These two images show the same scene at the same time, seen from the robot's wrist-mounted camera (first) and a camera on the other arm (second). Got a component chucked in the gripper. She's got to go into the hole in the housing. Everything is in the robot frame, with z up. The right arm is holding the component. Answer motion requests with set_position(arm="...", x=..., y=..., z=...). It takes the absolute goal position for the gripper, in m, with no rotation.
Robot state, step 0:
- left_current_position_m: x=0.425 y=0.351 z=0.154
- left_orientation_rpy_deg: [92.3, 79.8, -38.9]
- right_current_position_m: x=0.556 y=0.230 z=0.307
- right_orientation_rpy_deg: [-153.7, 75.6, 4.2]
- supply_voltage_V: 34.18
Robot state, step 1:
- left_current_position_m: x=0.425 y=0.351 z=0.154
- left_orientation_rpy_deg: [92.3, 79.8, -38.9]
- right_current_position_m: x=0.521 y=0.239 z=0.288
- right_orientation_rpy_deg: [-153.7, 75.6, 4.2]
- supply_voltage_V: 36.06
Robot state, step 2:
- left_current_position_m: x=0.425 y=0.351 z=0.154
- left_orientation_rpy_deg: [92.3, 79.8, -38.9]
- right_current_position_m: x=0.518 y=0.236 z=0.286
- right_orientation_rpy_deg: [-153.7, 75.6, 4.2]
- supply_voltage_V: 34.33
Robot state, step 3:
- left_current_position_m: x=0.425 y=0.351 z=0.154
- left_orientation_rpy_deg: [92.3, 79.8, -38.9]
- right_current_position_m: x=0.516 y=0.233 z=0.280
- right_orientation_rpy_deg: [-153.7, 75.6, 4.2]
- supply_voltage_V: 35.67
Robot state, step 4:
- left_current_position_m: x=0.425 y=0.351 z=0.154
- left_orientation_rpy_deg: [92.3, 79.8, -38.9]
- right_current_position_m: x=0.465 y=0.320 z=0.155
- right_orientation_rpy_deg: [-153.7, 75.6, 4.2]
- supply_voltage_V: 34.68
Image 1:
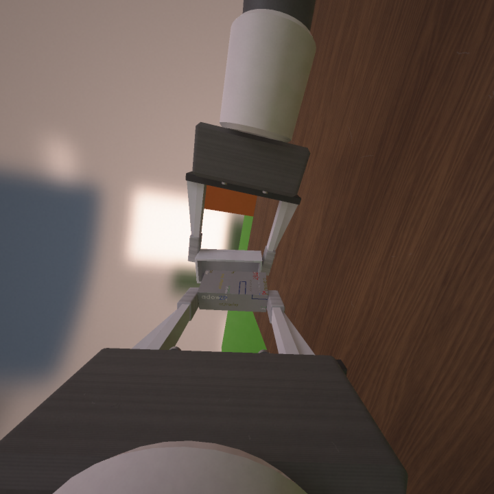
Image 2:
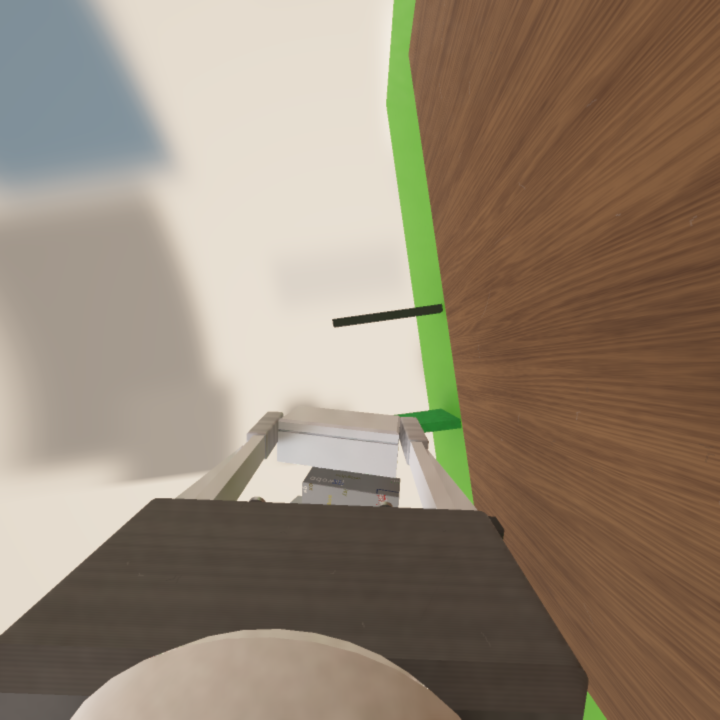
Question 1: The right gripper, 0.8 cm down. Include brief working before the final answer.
Now at x=0.465 y=0.320 z=0.155
Move by x=0.000 y=0.000 z=-0.008
x: 0.465 + 0.000 = 0.465
y: 0.320 + 0.000 = 0.320
z: 0.155 - 0.008 = 0.147
Answer: set_position(arm="right", x=0.465, y=0.320, z=0.147)
